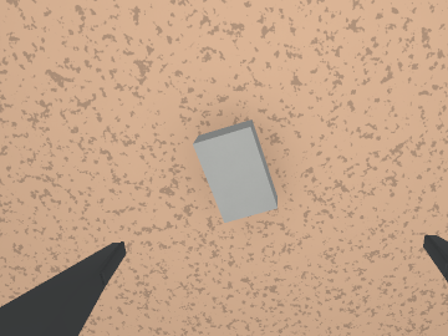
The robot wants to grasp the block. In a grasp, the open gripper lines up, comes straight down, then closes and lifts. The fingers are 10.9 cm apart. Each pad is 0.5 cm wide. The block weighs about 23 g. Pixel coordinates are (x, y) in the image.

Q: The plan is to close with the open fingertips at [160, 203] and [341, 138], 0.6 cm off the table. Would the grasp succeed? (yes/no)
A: yes
